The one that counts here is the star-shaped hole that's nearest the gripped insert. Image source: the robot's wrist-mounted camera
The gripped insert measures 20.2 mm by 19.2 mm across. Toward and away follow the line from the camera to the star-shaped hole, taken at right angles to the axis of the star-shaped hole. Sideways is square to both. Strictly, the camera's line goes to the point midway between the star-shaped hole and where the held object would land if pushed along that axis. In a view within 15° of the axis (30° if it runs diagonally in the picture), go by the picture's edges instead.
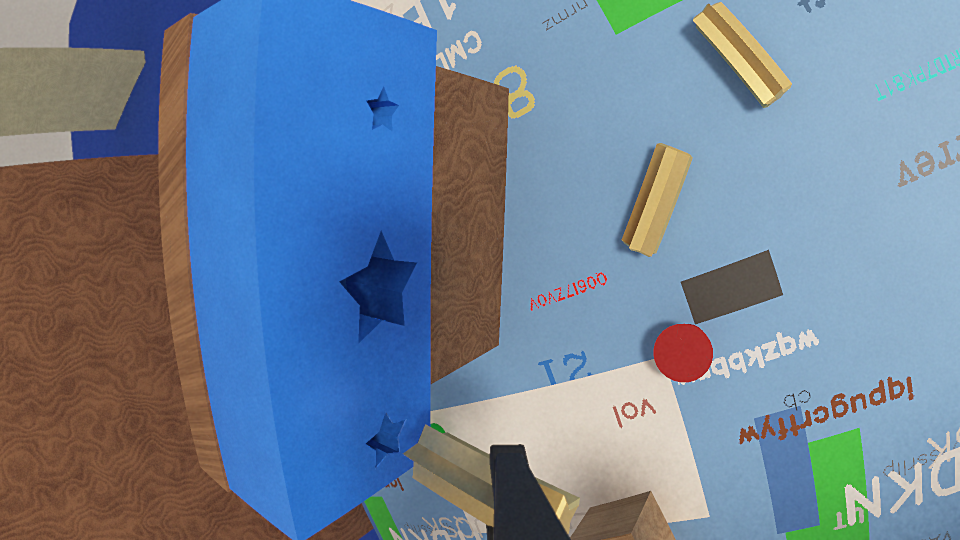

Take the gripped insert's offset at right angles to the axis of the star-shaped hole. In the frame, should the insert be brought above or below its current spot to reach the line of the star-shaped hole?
Below

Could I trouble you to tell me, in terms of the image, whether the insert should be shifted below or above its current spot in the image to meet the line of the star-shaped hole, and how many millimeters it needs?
Below, 2.0 mm

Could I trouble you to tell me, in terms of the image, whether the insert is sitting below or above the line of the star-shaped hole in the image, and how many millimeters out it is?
Above, 2.0 mm

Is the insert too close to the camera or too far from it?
Too far

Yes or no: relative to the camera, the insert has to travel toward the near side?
Yes

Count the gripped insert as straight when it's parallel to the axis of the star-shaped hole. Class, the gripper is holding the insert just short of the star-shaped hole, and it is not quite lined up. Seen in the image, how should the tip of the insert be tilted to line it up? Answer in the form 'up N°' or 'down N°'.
down 7°

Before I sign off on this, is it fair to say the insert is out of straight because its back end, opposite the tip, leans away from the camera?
No

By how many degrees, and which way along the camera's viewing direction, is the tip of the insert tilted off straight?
8° away from the camera
